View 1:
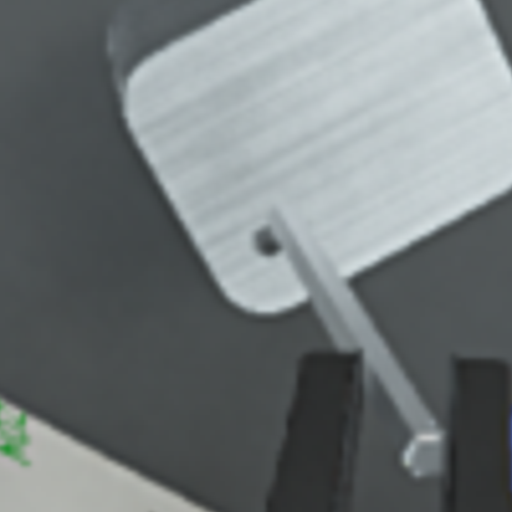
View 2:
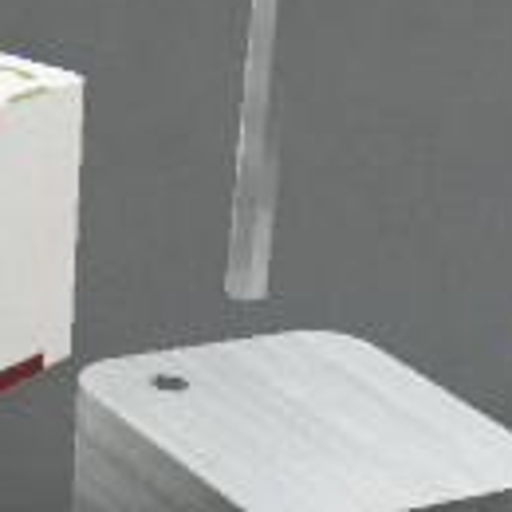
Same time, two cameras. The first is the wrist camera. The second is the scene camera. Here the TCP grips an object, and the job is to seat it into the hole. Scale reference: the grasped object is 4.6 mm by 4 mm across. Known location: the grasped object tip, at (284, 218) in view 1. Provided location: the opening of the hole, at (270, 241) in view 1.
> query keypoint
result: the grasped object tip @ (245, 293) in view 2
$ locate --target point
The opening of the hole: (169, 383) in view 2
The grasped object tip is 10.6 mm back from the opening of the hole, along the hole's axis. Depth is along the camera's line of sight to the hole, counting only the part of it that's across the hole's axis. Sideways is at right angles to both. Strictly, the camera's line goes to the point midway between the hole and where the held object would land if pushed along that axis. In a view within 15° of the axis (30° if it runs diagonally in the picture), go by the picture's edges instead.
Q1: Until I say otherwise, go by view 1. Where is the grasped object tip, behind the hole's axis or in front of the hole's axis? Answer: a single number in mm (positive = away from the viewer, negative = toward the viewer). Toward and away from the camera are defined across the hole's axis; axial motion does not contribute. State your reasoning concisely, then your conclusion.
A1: View 1: tip at (284, 218), hole at (270, 241)
View 2: tip at (245, 293), hole at (169, 383)
Let g be the gap along the axis, d the offset away from view 1's camera, and s the offset to the right in view 1
s ≈ 2.7 mm
In view 1 it looks -1.7 mm out along the axis: 0.43 g + 0.9 d - 0.01 s = -1.7
In view 2 it looks 10.2 mm out along the axis: 0.92 g - 0.19 d - 0.34 s = 10.2
Solving: g = 10.7 mm, d = -6.9 mm
So: -6.9
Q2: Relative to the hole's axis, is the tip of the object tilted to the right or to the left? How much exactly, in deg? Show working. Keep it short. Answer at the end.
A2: Tip at (284, 218)
50 mm back along its center line: (411, 428)
If it were straight, that would be at (393, 433)
The difference has a component of 18.6 px to the right
At about 11.47 px/mm, that's 18.6 / 11.47 = 1.6 mm
Its rear end leans asin(1.6 / 50) = 2° that way, so its tip points to the left
So: 2° left
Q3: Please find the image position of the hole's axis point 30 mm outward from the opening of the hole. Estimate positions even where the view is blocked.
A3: (320, 351)
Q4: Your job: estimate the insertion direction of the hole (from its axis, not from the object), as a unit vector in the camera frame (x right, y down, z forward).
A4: [-0.31, -0.25, 0.92]
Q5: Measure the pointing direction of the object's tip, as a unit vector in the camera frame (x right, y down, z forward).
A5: [-0.34, -0.24, 0.91]
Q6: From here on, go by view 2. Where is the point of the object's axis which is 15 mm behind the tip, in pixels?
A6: (258, 158)
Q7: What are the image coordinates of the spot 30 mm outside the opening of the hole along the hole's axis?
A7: (188, 111)
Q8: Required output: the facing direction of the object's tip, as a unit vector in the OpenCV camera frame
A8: [-0.14, 0.85, 0.51]
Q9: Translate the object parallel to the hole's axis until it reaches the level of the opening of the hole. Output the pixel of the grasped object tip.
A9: (237, 385)
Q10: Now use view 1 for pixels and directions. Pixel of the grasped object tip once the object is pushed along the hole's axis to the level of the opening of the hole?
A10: (268, 185)
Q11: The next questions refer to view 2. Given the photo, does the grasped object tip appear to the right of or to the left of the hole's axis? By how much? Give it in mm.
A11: 7.3 mm right
